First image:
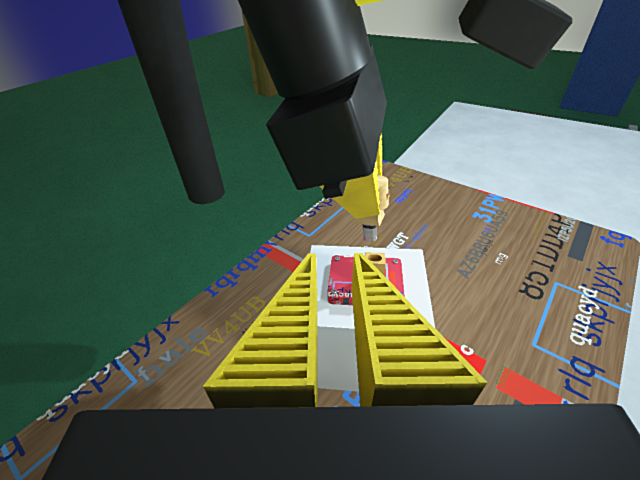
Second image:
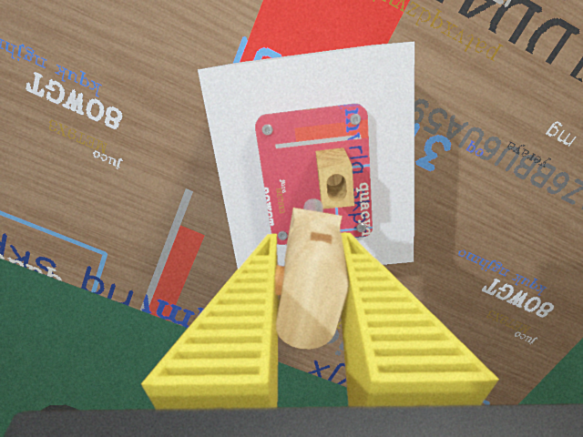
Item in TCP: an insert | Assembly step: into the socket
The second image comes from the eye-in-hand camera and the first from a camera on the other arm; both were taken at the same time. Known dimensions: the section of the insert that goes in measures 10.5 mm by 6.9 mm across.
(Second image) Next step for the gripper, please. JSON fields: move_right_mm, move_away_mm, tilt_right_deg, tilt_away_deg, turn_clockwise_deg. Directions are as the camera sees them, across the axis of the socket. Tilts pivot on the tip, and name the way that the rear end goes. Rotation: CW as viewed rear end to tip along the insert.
{"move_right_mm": 10.4, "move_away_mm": -3.5, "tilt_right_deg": 3, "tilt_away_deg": -5, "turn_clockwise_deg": -16}
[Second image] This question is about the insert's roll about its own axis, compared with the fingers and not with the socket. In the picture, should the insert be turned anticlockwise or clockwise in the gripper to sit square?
anticlockwise
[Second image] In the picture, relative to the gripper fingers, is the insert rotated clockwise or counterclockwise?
It's rotated clockwise.
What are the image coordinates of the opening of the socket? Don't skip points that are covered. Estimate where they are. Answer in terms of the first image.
(374, 257)
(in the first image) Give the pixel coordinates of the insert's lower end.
(370, 238)
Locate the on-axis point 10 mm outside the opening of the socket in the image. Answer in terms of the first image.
(375, 248)
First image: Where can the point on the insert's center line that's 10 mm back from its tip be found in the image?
(369, 228)
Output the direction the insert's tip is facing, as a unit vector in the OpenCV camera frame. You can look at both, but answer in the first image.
[0.13, 0.78, 0.61]
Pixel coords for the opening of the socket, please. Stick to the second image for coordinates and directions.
(336, 187)
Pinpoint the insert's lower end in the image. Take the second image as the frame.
(312, 210)
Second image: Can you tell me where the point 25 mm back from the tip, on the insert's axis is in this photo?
(311, 248)
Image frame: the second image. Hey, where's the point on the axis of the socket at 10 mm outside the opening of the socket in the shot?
(339, 196)
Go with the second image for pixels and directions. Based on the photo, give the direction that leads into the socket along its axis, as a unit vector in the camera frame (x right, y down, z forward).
[0.02, -0.39, 0.92]
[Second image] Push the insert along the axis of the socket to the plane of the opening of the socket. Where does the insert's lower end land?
(311, 200)
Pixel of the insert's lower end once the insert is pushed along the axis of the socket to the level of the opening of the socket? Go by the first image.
(369, 248)
